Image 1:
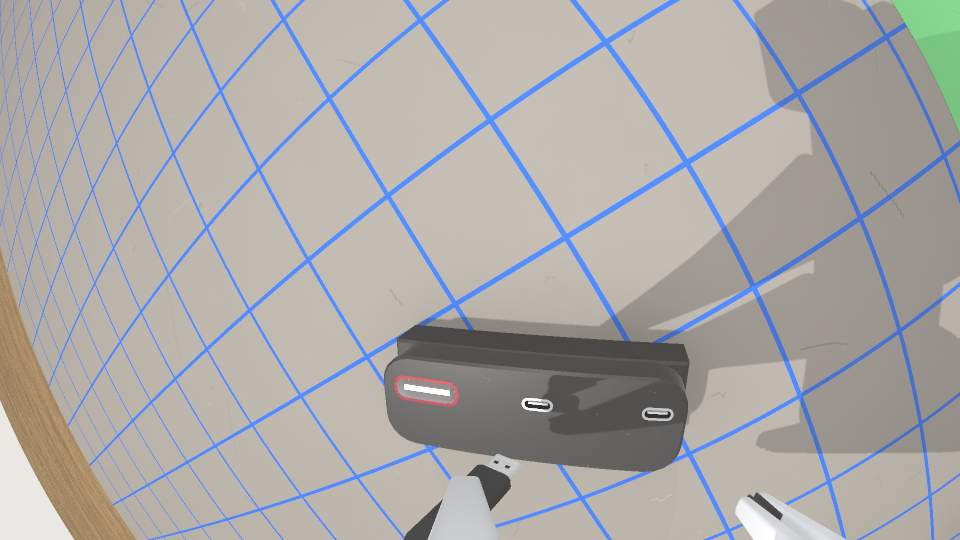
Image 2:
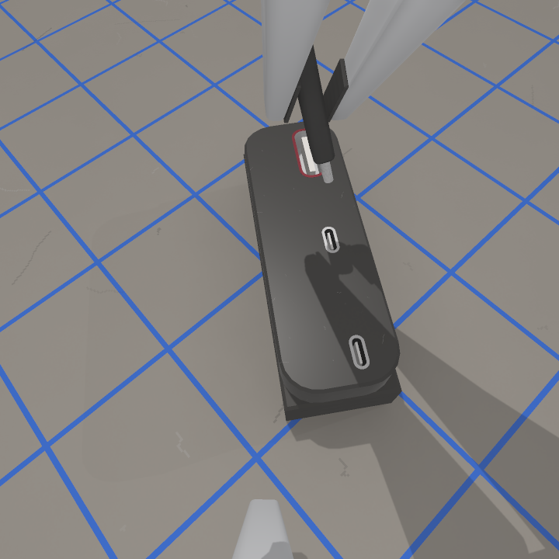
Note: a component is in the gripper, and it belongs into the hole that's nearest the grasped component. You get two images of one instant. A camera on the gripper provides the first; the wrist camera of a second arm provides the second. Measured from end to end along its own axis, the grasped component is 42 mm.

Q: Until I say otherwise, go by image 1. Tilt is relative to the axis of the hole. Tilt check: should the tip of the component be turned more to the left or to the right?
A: left
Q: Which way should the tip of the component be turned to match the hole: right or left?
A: Left
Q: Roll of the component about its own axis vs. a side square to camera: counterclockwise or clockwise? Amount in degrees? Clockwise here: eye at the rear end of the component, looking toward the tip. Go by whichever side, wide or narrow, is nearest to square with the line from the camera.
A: 30° counterclockwise
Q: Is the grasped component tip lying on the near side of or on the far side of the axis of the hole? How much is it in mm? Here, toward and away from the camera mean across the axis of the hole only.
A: 3.1 mm to the far side
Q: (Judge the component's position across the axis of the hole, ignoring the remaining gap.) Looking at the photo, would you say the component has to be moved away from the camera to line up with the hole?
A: No
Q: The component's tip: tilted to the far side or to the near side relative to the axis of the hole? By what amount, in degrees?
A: 16° to the near side
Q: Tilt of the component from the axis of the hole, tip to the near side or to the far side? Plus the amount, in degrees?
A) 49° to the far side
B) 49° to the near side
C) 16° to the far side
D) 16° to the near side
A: D
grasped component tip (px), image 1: (508, 460)
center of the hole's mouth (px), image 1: (537, 404)
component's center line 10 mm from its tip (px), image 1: (487, 482)
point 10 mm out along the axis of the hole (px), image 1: (531, 419)
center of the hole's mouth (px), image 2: (330, 239)
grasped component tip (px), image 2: (327, 175)
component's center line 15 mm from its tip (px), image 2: (316, 125)
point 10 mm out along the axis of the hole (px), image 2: (332, 222)
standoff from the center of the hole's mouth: 29.9 mm
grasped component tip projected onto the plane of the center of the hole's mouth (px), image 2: (321, 235)
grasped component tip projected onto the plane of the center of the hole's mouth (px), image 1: (530, 410)
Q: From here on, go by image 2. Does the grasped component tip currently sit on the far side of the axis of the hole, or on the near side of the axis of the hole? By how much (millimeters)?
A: 1.5 mm to the far side
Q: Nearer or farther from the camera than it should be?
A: farther
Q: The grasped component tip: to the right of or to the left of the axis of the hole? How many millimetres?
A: 3.1 mm left
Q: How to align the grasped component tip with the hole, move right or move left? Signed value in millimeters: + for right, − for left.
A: 3.1
